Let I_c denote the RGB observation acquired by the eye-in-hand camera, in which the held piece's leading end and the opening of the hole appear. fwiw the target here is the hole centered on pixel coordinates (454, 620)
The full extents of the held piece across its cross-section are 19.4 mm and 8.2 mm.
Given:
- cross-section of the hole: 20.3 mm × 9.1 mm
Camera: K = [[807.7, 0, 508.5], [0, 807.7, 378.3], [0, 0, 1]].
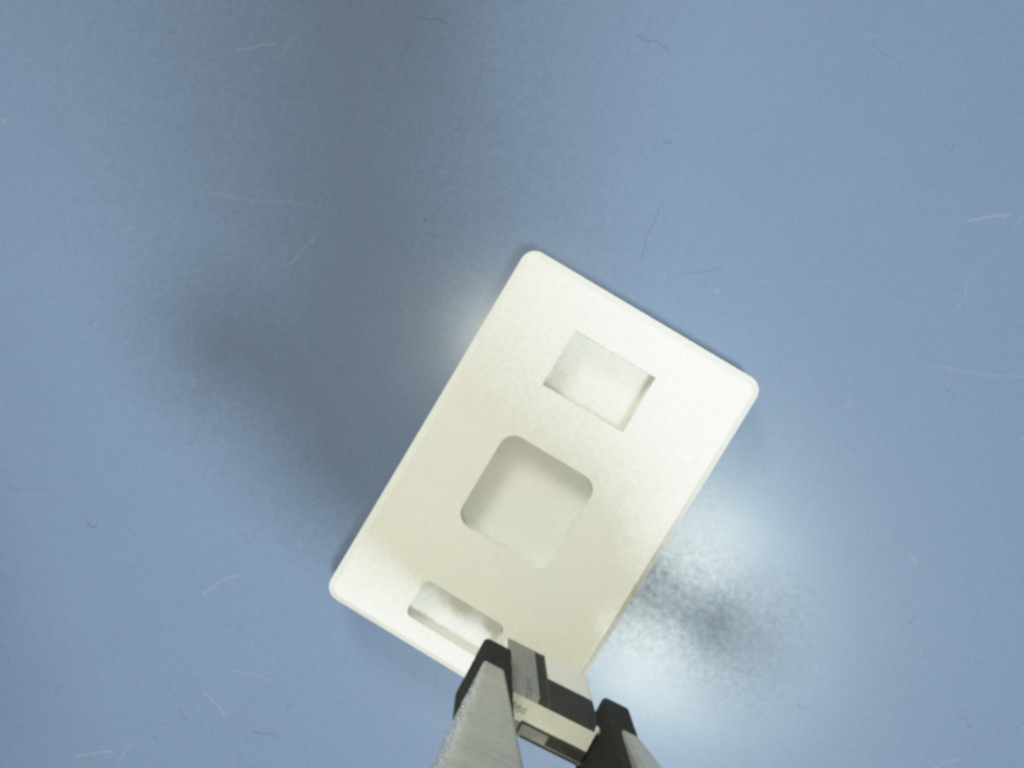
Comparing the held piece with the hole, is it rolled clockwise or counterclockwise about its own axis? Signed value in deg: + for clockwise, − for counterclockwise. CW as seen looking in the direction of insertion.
-3
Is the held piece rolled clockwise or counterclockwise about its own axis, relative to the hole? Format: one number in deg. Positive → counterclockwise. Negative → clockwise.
3
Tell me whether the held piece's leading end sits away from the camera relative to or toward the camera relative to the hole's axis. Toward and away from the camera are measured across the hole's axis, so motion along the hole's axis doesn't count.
Away
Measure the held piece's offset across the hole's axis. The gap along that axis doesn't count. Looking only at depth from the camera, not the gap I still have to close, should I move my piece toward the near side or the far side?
Toward the near side.
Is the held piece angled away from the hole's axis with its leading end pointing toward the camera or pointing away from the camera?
Toward
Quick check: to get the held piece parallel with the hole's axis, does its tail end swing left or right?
Left
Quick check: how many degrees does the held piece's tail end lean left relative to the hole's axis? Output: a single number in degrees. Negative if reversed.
-3
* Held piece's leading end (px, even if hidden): [538, 672]
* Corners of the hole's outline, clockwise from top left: [425, 578], [505, 626], [484, 662], [404, 613]
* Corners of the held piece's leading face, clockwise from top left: [507, 640], [582, 678], [568, 704], [493, 667]
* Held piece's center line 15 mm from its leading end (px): [542, 706]
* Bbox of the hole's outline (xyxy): [404, 578, 505, 662]
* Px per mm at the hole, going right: 4.6
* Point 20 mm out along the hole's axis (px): [443, 653]
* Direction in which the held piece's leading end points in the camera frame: [-0.01, -0.06, 1.00]
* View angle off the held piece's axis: 24°
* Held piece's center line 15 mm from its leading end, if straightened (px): [537, 703]
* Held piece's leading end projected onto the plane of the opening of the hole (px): [538, 659]
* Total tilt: 4°
